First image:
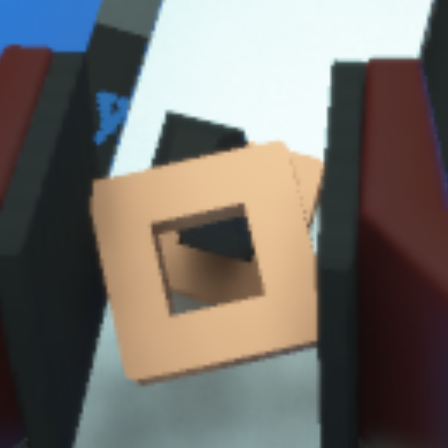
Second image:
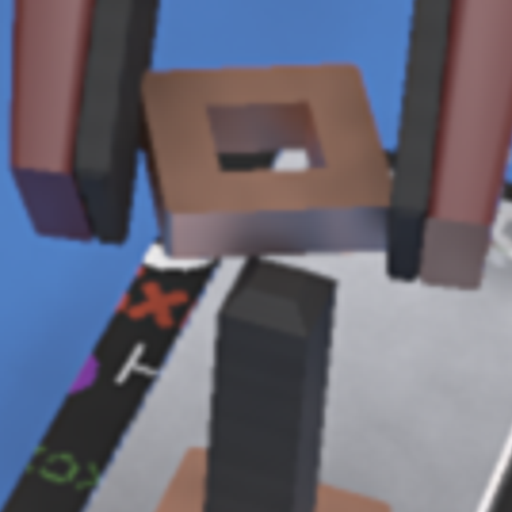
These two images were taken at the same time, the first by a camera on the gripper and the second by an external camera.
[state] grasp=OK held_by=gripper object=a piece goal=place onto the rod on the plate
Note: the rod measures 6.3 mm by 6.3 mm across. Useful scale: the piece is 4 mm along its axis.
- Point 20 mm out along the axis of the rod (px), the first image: (155, 77)

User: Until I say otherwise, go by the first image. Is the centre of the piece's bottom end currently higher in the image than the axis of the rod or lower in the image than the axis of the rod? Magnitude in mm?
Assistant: Lower, 9.1 mm
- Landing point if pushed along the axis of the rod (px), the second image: (260, 187)

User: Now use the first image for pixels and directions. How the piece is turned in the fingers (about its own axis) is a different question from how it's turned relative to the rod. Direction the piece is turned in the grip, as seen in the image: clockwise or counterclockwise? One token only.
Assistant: counterclockwise

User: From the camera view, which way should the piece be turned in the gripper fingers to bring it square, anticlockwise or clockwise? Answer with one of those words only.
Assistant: clockwise
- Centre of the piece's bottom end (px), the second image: (261, 185)
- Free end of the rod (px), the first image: (192, 152)

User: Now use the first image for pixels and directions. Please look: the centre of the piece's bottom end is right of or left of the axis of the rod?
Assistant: Right

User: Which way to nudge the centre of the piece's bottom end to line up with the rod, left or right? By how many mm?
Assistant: Left, 2.0 mm
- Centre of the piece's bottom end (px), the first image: (213, 269)
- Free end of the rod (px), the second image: (279, 279)
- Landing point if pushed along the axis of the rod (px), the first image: (214, 269)

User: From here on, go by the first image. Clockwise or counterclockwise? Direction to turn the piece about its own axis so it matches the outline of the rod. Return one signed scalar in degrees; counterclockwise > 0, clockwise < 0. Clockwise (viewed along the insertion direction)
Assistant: -27.6

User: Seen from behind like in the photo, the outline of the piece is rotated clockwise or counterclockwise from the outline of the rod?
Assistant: counterclockwise
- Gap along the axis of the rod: 0.2 mm
